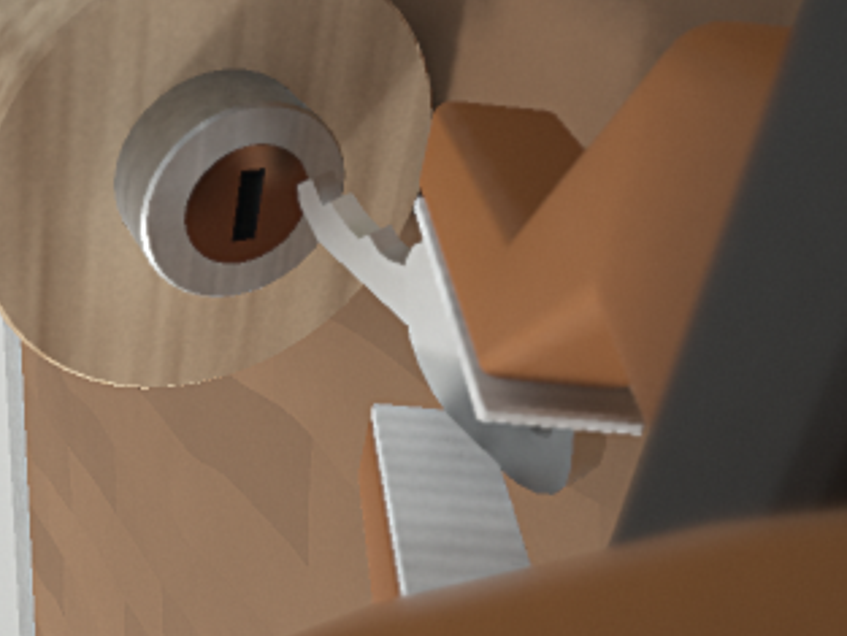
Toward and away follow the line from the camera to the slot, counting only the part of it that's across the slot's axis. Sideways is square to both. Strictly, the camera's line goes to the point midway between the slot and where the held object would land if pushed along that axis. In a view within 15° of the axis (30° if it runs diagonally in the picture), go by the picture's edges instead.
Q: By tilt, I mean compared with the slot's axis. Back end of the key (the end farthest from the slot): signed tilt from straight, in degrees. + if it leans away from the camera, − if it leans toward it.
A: 3°
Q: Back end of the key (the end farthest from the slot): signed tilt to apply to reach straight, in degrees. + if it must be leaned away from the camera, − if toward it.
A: -3°
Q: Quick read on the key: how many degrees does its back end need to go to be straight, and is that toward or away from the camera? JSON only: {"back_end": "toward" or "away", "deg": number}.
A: {"back_end": "toward", "deg": 3}
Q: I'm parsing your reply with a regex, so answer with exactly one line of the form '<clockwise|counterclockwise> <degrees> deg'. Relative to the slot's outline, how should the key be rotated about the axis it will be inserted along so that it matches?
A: clockwise 16 deg
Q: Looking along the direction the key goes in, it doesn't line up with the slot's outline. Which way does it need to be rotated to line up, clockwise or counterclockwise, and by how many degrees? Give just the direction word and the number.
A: clockwise 16
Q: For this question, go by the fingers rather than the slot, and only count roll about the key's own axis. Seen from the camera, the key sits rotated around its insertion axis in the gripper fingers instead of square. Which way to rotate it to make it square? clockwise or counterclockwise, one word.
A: clockwise
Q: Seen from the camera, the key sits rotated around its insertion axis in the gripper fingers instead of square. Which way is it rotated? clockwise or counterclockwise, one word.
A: counterclockwise
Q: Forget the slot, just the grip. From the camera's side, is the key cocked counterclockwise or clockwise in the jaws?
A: counterclockwise
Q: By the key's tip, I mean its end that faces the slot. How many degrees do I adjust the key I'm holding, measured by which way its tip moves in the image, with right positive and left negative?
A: 3°
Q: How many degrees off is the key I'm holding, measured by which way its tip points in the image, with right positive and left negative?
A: -3°
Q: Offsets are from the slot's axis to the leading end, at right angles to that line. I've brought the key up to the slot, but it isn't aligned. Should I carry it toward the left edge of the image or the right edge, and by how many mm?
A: The left edge, 5.6 mm
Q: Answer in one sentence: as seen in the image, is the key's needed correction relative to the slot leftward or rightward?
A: Its needed correction is leftward.
